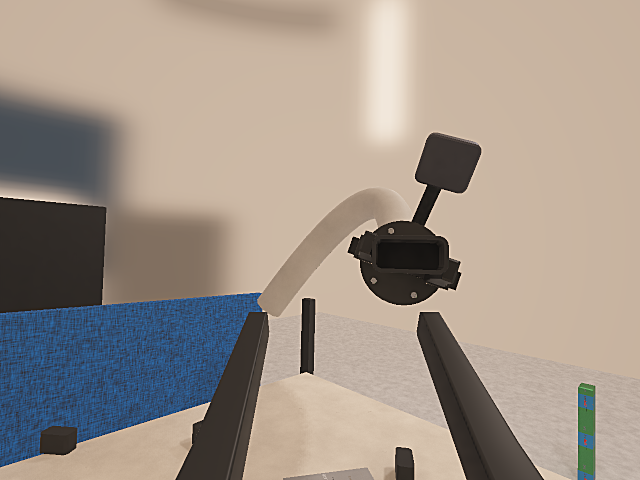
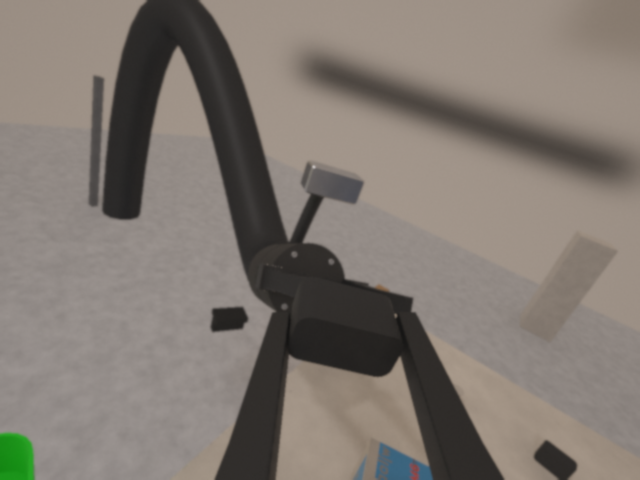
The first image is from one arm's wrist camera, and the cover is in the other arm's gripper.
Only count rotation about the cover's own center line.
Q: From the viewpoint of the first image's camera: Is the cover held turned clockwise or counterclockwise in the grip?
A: counterclockwise

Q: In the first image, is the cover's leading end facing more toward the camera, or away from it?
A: toward
